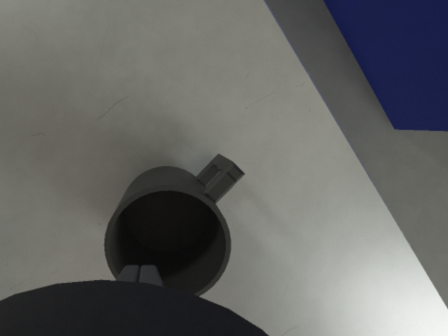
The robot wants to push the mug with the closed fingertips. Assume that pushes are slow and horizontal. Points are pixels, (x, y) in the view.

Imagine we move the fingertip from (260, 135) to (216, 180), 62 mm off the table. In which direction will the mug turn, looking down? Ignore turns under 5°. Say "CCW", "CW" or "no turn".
no turn
